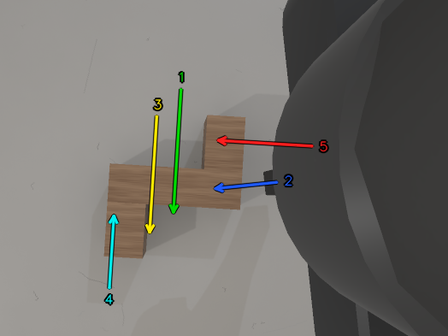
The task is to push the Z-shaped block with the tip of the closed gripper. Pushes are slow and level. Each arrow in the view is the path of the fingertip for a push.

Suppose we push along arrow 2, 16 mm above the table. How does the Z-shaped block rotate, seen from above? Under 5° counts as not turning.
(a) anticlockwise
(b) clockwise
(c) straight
c
